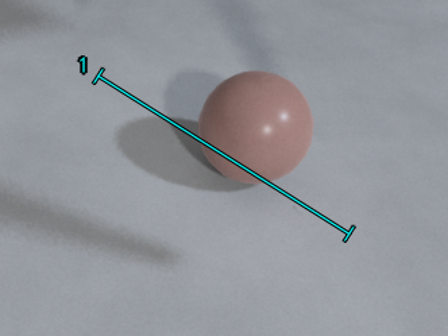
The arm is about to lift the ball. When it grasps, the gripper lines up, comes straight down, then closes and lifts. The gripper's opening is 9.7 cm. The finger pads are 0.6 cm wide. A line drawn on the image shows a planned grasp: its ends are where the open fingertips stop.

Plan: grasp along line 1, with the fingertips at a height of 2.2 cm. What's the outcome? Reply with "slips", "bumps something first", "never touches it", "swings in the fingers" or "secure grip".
never touches it
